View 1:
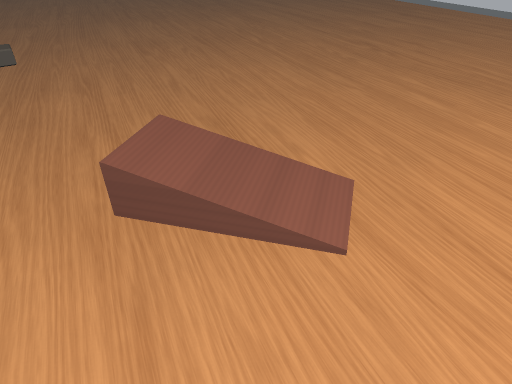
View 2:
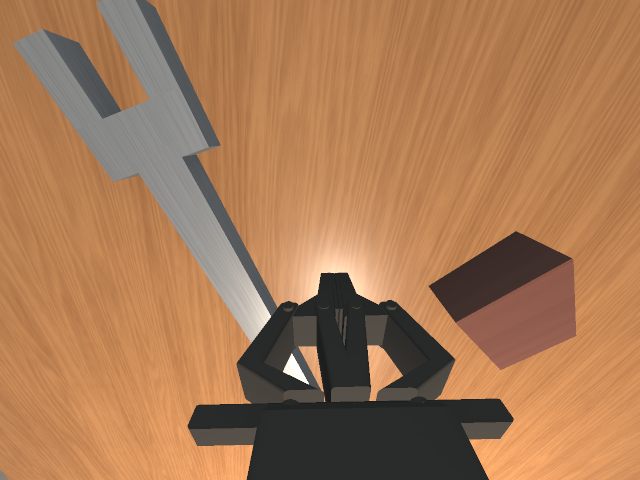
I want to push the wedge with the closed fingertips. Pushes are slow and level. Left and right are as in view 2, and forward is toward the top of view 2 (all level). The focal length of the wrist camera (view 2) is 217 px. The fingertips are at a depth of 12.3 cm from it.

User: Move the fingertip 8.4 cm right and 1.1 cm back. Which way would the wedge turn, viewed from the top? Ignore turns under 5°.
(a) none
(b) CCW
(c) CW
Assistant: a

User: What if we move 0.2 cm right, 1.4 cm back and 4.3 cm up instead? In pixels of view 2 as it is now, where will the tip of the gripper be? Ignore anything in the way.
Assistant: (345, 377)

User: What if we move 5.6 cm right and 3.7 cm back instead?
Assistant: (419, 330)

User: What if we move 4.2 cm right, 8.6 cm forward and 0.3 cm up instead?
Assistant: (449, 109)

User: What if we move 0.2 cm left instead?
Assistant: (330, 286)

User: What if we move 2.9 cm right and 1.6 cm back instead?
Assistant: (381, 307)
